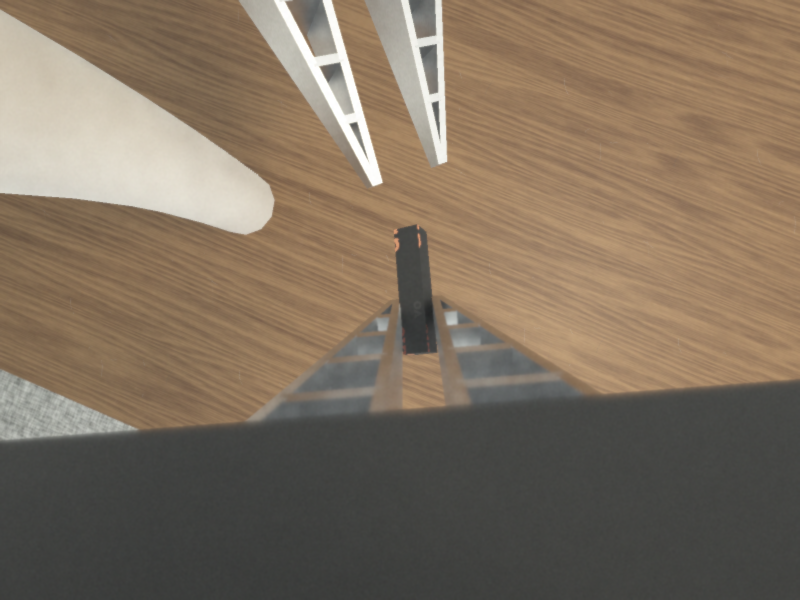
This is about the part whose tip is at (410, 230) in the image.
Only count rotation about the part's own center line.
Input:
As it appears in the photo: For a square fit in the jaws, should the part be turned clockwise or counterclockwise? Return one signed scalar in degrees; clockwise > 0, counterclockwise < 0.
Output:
+20.8
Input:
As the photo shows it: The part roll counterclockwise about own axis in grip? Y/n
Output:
yes
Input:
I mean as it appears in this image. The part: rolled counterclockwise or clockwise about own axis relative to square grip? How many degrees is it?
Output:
counterclockwise, 20.8°
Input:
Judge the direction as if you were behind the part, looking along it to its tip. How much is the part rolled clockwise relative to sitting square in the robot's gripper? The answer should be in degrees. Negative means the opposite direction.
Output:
-20.8
